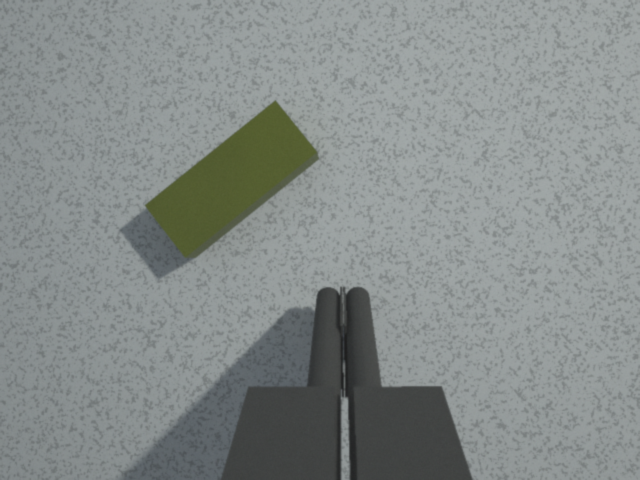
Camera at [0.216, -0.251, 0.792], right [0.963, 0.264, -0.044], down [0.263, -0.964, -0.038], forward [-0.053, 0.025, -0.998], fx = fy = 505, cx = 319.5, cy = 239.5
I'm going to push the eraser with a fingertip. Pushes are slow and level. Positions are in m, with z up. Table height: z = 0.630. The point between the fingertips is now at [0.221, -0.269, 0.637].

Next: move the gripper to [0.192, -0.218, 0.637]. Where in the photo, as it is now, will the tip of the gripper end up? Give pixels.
[294, 136]

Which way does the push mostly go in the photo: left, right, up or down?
up

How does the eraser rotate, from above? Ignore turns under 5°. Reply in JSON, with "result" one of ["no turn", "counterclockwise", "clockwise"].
{"result": "counterclockwise"}
